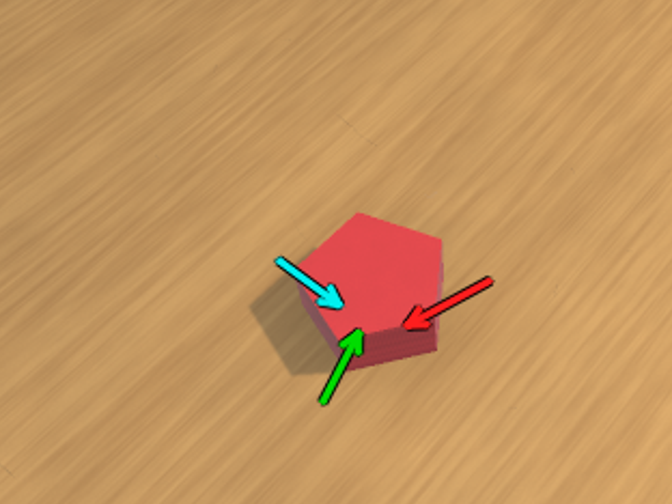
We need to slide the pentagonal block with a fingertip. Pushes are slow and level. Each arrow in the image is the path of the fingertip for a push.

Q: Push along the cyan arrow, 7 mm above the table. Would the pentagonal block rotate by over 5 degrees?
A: Yes.
